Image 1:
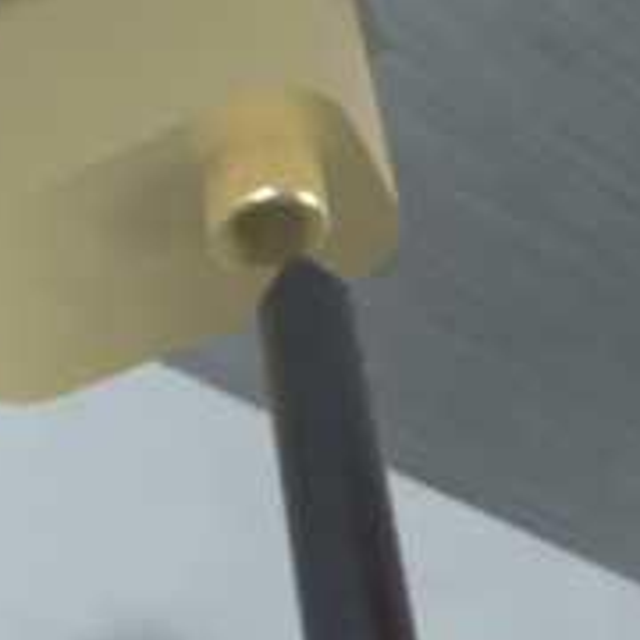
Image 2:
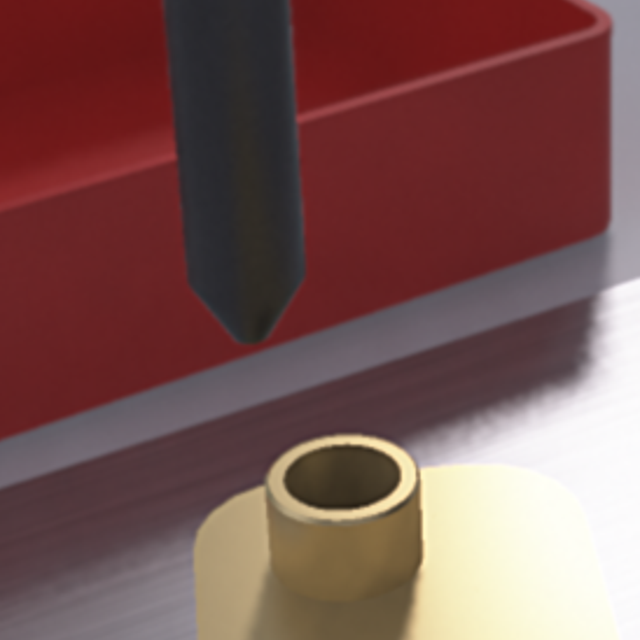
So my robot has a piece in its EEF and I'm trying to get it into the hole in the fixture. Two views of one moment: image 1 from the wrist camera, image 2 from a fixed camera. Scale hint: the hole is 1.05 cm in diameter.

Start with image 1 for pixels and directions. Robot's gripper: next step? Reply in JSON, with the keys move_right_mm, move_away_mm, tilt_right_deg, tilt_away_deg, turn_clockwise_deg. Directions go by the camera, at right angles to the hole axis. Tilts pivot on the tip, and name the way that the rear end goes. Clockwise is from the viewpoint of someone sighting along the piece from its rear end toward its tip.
{"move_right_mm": -2.5, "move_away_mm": 8.1, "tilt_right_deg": 0, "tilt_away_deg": 0, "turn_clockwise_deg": 0}
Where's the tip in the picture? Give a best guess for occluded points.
(297, 264)
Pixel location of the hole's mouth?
(269, 235)
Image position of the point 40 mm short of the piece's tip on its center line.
(349, 577)
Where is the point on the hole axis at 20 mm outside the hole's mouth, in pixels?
(290, 368)
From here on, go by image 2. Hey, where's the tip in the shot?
(251, 335)
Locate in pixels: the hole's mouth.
(342, 476)
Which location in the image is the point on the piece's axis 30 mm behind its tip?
(227, 21)
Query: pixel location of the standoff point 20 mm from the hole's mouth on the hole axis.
(331, 281)
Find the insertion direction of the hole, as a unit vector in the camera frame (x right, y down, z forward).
[0.02, 0.88, 0.48]
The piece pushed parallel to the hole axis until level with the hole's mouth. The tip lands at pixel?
(260, 454)
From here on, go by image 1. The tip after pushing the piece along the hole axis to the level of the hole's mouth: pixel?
(284, 181)
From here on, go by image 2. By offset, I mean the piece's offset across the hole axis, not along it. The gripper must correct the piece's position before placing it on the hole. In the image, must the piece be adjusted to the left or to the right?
To the right
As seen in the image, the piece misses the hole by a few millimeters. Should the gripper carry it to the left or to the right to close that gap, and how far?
To the right, 7 mm
